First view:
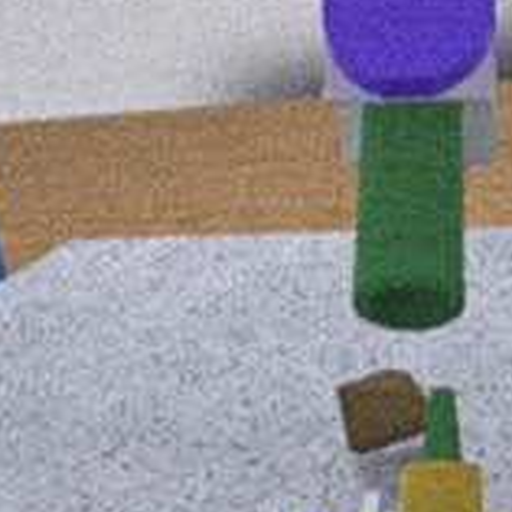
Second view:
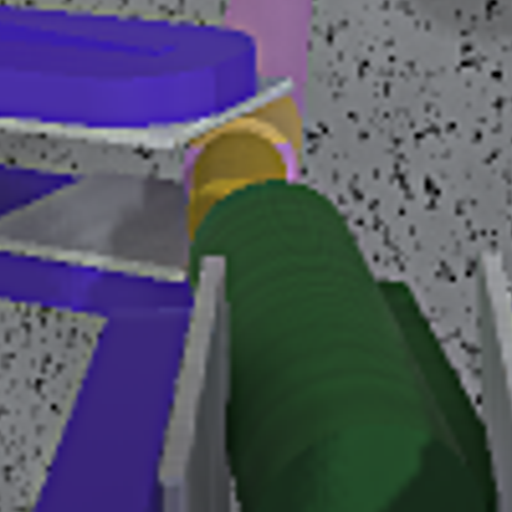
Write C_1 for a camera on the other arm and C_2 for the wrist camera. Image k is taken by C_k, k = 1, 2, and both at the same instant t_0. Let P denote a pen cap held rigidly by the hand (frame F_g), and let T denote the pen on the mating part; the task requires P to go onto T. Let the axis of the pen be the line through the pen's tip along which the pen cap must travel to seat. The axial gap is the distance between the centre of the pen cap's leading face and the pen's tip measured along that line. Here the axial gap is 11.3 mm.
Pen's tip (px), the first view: (442, 389)
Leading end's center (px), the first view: (408, 306)
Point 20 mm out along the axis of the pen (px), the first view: (443, 223)
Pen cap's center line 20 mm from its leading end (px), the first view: (411, 170)
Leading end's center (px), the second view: (271, 259)
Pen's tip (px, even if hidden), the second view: (225, 257)
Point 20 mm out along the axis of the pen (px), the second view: (206, 358)
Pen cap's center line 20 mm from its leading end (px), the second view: (308, 363)
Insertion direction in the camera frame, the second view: [-0.01, -0.16, 0.99]
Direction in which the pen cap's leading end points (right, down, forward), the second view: [-0.18, -0.14, 0.97]
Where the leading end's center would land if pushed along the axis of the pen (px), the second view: (276, 209)
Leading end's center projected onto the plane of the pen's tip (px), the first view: (406, 400)
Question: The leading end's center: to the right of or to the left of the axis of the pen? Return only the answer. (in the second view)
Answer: Right
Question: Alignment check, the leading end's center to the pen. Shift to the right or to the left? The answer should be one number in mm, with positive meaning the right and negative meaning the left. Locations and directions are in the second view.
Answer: -4
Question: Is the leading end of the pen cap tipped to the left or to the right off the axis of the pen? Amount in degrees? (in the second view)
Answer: 9 degrees left
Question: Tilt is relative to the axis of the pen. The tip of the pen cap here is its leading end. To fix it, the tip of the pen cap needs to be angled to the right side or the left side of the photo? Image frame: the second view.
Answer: It needs to be angled to the right side.
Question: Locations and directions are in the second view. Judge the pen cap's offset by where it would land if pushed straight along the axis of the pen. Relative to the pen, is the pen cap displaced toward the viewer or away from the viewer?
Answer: Toward the viewer
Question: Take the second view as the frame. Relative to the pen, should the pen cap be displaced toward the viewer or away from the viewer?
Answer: Away from the viewer
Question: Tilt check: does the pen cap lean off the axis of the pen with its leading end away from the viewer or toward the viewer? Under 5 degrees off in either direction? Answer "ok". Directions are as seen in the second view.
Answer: ok
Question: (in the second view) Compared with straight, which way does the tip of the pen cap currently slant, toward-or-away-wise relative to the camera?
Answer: Away from the camera
